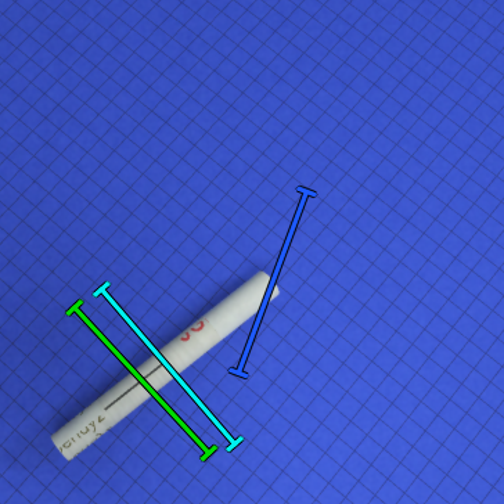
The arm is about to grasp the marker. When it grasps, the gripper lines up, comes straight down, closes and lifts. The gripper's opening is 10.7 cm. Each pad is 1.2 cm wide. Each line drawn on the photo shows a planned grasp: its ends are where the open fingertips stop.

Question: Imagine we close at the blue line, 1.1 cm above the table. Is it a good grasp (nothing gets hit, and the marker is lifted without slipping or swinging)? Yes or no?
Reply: No
